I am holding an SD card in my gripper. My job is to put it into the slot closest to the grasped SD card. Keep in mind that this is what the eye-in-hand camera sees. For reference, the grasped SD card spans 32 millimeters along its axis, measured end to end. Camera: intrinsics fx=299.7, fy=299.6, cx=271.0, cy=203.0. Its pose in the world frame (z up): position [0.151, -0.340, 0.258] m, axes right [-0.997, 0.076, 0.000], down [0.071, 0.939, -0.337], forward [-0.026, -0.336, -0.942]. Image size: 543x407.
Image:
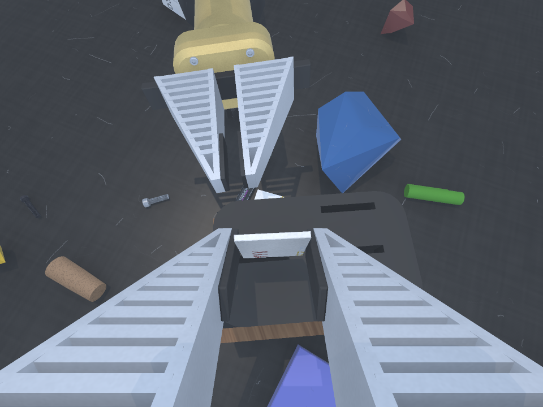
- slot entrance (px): (260, 257)
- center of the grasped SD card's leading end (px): (272, 254)
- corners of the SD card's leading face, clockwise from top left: (243, 253), (301, 250), (302, 255), (243, 258)
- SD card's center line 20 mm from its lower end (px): (272, 244)
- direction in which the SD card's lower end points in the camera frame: [0.01, 0.34, 0.94]
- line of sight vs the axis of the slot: 10 degrees
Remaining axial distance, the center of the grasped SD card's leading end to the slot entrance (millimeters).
Hard to tell from nearly end-on: probably 0 to 14 mm. A side view would settle it.
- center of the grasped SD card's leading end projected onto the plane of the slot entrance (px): (272, 257)
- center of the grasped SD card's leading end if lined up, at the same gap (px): (259, 254)
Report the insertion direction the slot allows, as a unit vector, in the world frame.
[0.00, 0.00, -1.00]
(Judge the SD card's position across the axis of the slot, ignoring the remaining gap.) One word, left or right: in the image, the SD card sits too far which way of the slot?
right
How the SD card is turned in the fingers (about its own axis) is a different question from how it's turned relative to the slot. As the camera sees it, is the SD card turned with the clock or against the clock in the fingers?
against
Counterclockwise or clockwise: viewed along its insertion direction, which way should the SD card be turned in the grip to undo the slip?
It should be turned clockwise in the grip.
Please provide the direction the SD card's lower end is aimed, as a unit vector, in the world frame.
[-0.01, 0.00, -1.00]
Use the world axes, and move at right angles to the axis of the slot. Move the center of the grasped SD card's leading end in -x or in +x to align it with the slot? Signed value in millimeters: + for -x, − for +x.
-5.4
